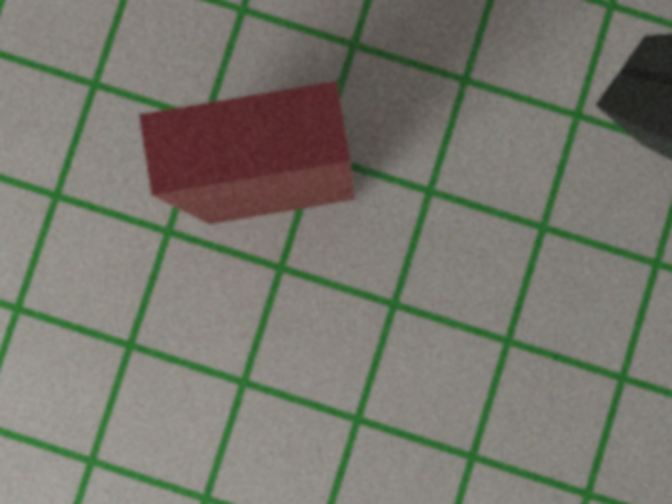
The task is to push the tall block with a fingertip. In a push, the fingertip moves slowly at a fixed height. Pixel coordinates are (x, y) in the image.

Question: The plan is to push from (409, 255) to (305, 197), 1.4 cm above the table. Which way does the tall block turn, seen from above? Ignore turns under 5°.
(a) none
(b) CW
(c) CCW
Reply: c
